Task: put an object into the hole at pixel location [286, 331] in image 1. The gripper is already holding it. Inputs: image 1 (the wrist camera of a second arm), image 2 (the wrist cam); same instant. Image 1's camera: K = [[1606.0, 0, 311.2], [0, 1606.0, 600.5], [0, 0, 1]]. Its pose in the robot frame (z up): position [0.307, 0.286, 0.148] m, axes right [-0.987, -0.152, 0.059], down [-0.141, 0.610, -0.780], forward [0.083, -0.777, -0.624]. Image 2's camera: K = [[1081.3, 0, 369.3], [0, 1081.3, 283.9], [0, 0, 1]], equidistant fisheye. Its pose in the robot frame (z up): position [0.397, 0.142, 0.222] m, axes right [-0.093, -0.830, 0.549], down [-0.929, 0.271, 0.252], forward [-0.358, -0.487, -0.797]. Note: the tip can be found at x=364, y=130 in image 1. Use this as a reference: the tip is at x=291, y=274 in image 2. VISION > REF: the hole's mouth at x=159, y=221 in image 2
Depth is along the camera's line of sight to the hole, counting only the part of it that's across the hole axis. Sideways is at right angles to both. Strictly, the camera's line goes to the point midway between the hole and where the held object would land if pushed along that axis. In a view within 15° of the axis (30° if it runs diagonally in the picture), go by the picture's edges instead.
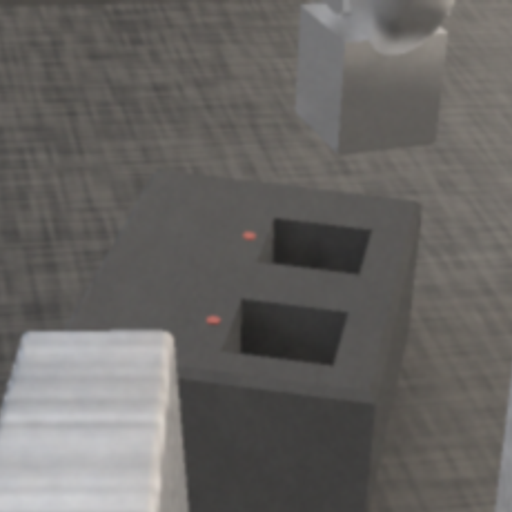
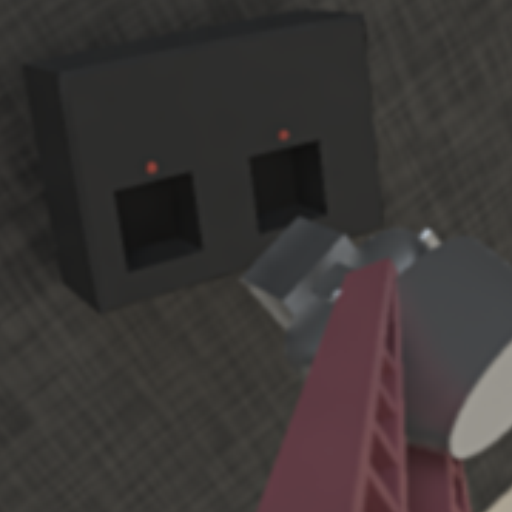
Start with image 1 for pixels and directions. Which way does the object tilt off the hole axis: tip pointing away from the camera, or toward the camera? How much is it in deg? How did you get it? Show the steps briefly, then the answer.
If it were straight, the object would be seen about 68° from end-on
It's seen about 68° from end-on
Its rear end leans 68 - 68 = 0°
Answer: 0°

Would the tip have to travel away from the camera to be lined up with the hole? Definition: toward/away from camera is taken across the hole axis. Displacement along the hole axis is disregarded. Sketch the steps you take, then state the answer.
Image 1: tip at x=364, y=130, hole at x=286, y=331
Image 2: tip at x=291, y=274, hole at x=159, y=221
Let g be the gap along the axis, d the offset away from image 1's camera, and s the offset to the right in image 1
s ≈ 9.7 mm
In image 1 it looks 30.2 mm out along the axis: 0.87 g + 0.49 d - 0.01 s = 30.2
In image 2 it looks -2.7 mm across the axis (down is positive): -0.73 d + 0.69 s = -2.7
Solving: g = 27.6 mm, d = 12.9 mm
Answer: no

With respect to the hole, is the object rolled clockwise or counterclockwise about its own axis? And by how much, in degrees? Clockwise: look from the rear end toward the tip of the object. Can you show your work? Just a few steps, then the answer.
Across its tip, its midline runs from x=318, y=135 to x=409, y=124
Matched to the hole, that would run from x=314, y=124 to x=414, y=135
So it's rolled about 32° counterclockwise
Answer: counterclockwise, 32°

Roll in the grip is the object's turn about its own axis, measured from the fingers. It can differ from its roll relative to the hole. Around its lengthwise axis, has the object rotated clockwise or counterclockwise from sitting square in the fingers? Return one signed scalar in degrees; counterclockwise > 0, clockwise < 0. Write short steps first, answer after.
Across its tip, its midline runs from x=318, y=135 to x=409, y=124
Square in the fingers, that would run from x=315, y=132 to x=412, y=127
So it's rolled about 8° counterclockwise
Answer: 8

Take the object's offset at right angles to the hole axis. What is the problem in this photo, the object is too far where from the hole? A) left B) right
B

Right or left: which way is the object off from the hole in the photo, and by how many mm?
Right, 9.7 mm

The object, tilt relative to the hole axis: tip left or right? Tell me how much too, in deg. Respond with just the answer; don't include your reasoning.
0°

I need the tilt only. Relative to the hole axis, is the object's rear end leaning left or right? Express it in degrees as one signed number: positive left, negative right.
0
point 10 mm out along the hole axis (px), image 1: x=289, y=272
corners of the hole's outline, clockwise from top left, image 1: x=241, y=298, x=348, y=312, x=333, y=366, x=220, y=351
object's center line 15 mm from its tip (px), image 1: x=372, y=28
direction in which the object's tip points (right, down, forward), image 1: [-0.06, 0.78, 0.62]
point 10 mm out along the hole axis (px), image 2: x=179, y=232
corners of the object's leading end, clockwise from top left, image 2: x=296, y=218, x=339, y=272, x=287, y=329, x=241, y=277
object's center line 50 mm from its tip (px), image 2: x=457, y=355
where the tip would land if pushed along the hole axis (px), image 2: x=226, y=242
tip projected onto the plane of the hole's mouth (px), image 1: x=350, y=295

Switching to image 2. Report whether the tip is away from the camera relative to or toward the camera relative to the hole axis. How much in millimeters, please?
away, 15.9 mm

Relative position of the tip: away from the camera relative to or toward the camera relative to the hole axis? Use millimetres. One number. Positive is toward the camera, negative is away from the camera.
-15.9
